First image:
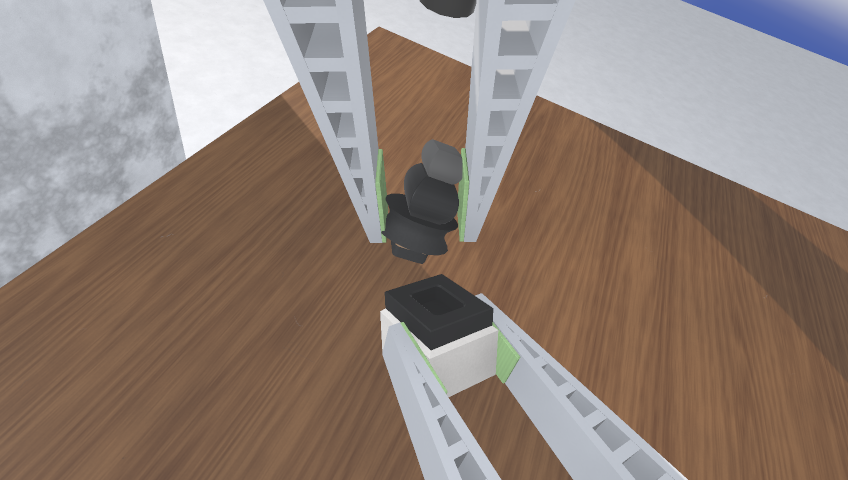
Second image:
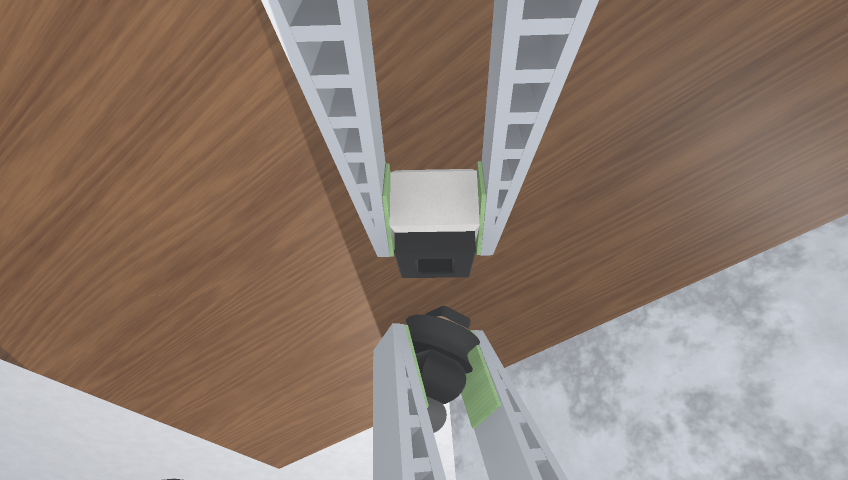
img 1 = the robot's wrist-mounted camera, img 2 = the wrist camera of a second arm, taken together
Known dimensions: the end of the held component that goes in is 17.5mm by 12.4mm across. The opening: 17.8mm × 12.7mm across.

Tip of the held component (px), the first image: (406, 250)
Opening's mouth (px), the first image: (437, 298)
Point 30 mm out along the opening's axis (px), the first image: (437, 220)
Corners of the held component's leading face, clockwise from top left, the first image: (390, 236), (419, 245), (423, 264), (392, 255)
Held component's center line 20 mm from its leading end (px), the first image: (426, 201)
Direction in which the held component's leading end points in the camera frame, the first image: [-0.36, 0.87, 0.33]
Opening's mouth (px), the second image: (435, 266)
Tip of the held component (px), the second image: (447, 316)
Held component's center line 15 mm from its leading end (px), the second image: (434, 355)
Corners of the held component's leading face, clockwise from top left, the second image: (424, 314), (444, 304), (471, 319), (450, 327)
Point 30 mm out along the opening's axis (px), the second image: (436, 355)
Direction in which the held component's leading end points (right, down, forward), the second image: [0.32, -0.81, 0.49]
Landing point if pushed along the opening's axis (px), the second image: (446, 276)
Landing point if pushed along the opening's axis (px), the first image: (407, 286)
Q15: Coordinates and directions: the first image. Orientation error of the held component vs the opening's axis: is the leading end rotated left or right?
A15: Left
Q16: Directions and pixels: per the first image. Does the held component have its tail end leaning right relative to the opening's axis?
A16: Yes
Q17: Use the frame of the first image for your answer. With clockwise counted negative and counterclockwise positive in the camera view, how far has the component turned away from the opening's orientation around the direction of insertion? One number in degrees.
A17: -26°
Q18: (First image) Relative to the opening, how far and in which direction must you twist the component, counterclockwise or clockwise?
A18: Twist it 26° counterclockwise.
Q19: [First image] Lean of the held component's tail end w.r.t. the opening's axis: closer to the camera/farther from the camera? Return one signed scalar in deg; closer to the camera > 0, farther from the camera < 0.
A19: -1
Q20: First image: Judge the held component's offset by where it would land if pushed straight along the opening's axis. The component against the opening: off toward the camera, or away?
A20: away
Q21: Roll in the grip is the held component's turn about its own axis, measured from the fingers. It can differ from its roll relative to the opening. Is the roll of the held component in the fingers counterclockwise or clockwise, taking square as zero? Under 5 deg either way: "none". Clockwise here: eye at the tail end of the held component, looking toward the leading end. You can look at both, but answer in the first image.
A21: Counterclockwise
